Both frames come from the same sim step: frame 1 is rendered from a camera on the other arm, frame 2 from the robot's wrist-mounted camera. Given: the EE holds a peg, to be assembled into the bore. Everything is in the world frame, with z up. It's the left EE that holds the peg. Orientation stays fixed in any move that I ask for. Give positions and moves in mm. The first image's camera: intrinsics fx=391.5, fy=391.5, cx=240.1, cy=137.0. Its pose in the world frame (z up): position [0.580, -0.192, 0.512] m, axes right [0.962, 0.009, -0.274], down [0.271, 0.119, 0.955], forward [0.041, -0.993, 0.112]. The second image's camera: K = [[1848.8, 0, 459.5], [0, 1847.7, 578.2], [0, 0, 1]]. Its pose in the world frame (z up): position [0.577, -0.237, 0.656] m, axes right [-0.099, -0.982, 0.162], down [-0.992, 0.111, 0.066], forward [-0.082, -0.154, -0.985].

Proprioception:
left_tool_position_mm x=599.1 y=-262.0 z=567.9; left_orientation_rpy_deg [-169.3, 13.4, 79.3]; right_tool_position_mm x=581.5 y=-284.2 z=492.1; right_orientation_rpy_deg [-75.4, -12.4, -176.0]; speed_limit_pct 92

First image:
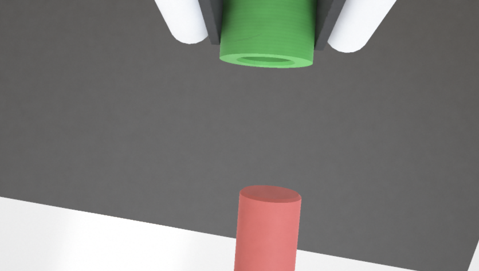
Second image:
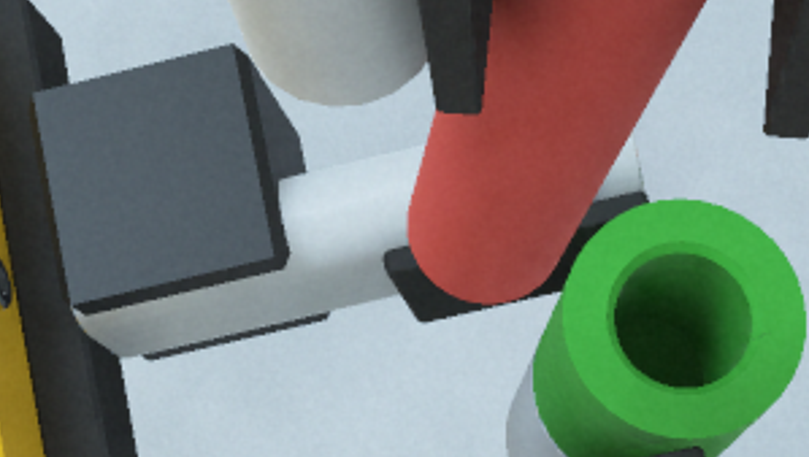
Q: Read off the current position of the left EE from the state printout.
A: x=599.1 y=-262.0 z=567.9
